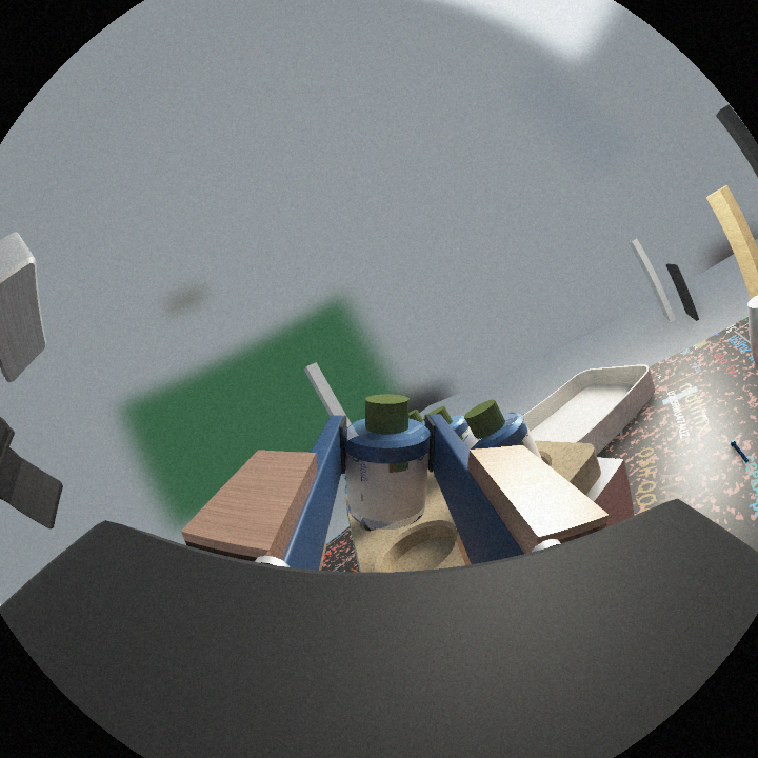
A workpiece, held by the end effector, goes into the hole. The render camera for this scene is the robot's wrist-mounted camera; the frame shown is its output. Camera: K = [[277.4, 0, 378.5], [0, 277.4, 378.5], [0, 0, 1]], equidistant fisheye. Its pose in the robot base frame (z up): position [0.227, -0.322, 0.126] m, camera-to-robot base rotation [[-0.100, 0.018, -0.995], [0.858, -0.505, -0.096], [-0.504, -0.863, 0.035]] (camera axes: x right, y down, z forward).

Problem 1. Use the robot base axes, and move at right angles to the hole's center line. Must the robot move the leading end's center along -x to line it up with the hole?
no
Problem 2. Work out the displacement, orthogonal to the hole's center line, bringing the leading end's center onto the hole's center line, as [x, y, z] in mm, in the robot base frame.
[2.9, 1.0, 0.0]
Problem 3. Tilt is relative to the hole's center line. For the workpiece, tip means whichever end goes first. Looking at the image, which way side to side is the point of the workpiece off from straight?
Left
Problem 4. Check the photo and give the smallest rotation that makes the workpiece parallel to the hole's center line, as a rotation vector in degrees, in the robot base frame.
[31, -8, 0]
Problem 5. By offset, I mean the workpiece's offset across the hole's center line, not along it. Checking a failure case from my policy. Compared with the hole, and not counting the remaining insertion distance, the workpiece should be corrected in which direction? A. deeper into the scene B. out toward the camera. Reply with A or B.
B
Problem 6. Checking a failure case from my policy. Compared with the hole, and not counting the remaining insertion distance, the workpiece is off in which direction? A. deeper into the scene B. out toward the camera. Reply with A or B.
A
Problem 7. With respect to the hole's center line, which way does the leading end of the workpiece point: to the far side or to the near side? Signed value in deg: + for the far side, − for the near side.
18.5
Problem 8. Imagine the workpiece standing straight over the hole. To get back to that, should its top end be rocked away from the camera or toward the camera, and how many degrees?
Away from the camera, 18.5 degrees.
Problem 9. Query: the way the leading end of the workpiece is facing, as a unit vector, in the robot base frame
[-0.13, -0.51, -0.85]
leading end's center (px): (386, 508)
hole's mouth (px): (414, 549)
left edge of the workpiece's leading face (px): (353, 515)
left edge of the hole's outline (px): (378, 571)
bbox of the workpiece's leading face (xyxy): [352, 491, 420, 529]
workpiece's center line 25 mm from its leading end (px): (387, 461)
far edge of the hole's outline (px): (403, 534)
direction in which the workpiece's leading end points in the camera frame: [0.01, 0.99, 0.15]
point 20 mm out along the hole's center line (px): (394, 520)
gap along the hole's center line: 25.6 mm
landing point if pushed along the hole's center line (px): (412, 547)
